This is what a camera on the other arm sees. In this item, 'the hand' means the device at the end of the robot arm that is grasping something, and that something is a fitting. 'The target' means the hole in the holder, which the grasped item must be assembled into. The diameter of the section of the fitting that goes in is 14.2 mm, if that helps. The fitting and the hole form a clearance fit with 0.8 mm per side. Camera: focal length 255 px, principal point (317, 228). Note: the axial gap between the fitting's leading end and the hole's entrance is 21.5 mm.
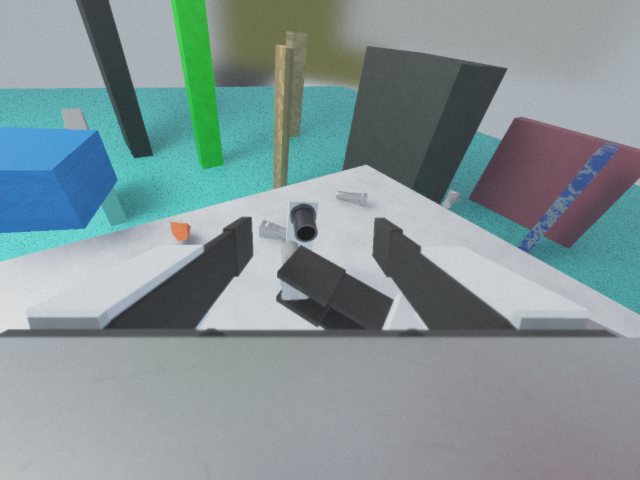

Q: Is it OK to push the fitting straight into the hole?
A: Not yet. Tilt the fitting's tail end 2.1° left and 11.5° away from the camera, pivoting on its tip. Move the fitting 14.7 mm right and 7.4 mm away from the camera. Then slide it straight in.
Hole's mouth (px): (306, 233)
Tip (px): (290, 246)
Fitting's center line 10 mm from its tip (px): (291, 253)
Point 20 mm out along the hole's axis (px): (309, 249)
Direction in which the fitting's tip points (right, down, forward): [-0.17, -0.46, 0.87]
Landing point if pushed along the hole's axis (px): (288, 229)
